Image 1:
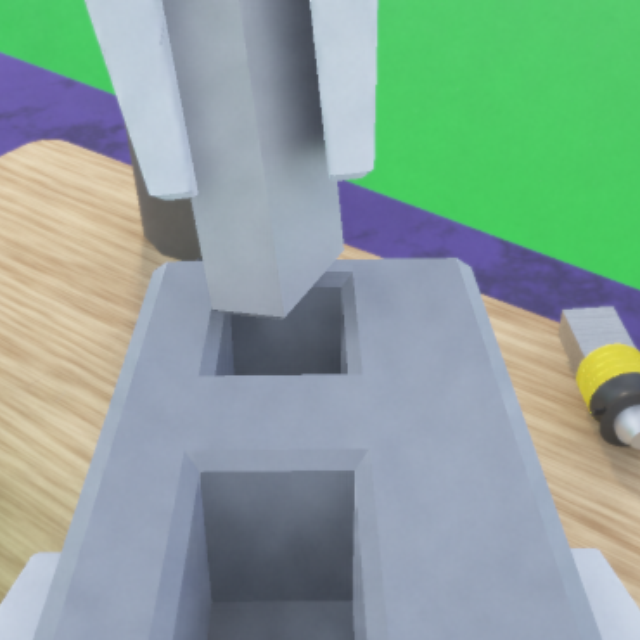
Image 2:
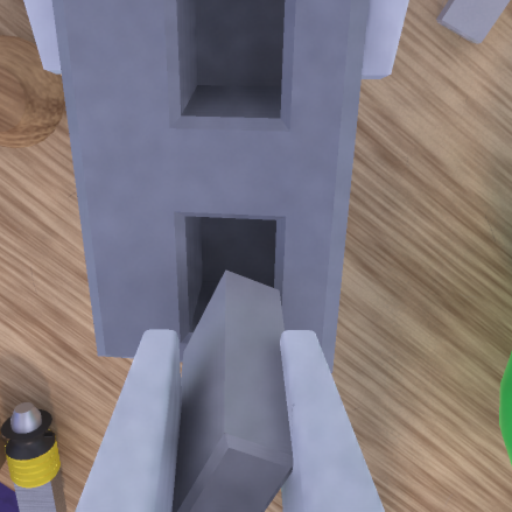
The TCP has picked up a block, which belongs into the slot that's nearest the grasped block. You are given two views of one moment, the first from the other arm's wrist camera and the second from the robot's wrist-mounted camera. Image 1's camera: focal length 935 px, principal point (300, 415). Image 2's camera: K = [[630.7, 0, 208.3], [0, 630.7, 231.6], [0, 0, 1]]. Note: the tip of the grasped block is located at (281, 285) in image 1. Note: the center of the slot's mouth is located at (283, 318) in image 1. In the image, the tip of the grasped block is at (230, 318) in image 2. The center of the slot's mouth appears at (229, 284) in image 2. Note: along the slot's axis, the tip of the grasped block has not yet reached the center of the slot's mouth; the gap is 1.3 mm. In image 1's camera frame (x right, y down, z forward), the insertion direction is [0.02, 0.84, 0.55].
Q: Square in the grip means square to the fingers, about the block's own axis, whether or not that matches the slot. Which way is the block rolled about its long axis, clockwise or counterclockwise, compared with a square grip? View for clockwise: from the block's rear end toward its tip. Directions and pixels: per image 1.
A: Clockwise
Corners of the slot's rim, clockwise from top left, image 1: (228, 277), (341, 276), (348, 367), (213, 369)
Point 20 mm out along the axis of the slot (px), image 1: (277, 119)
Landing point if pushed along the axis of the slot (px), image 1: (282, 296)
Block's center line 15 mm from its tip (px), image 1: (261, 145)
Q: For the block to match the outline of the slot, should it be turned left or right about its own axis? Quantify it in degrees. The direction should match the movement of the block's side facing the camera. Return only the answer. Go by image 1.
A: 24° right
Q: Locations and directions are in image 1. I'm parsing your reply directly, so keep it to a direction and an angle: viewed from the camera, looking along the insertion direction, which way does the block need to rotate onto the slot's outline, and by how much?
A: counterclockwise 24°
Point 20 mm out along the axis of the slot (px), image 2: (211, 379)
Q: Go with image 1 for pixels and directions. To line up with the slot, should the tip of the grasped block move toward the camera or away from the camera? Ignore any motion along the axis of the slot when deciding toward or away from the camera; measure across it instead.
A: Toward
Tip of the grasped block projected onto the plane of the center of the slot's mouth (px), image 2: (230, 313)
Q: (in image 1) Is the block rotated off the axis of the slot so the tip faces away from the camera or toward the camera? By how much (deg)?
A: 1° away
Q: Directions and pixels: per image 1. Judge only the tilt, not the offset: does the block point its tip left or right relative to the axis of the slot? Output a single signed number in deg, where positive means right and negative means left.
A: 6
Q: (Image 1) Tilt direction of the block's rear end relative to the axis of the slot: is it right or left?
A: Left
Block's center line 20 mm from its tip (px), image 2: (230, 419)
